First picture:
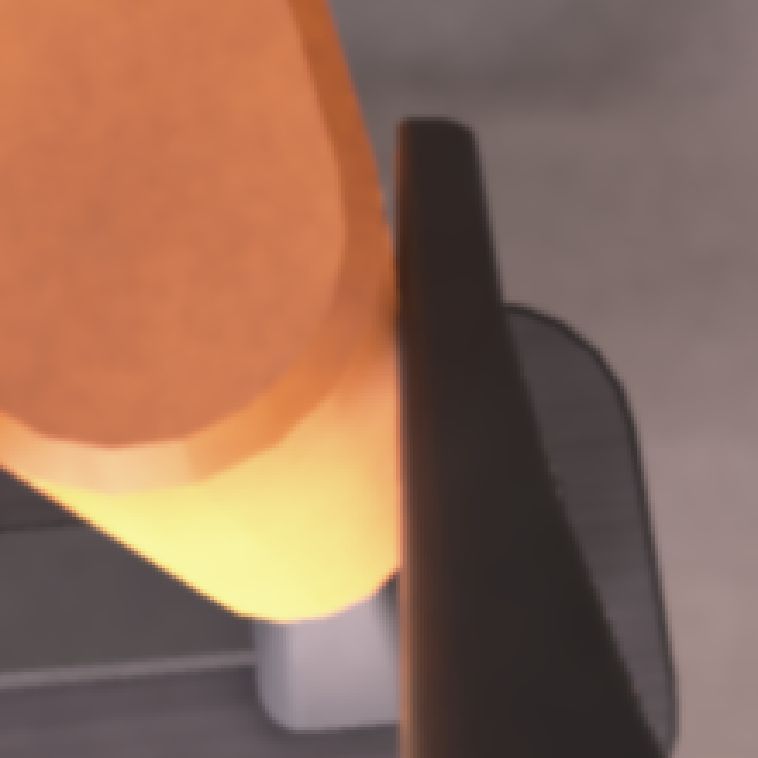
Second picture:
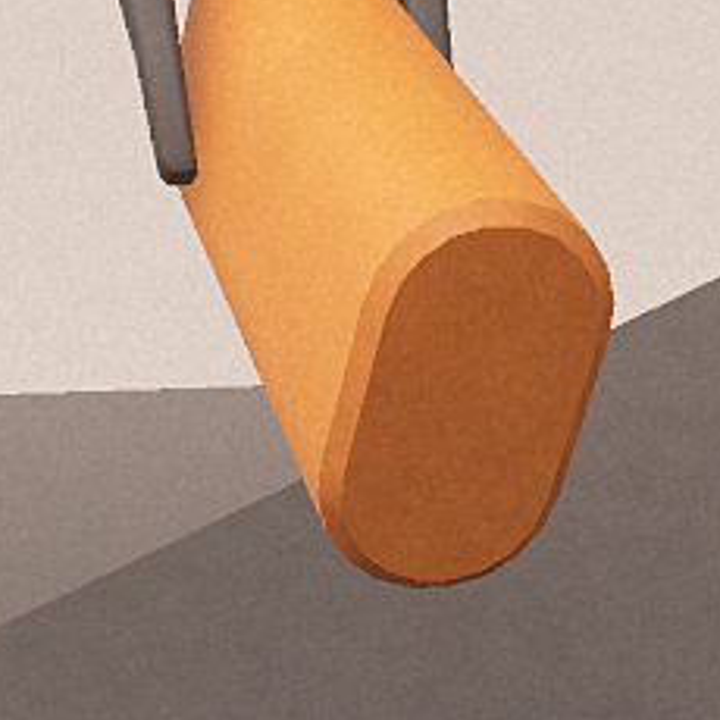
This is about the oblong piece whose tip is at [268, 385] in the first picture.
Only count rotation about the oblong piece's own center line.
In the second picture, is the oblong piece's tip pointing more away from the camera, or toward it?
Toward

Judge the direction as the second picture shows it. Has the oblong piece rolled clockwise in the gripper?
Yes
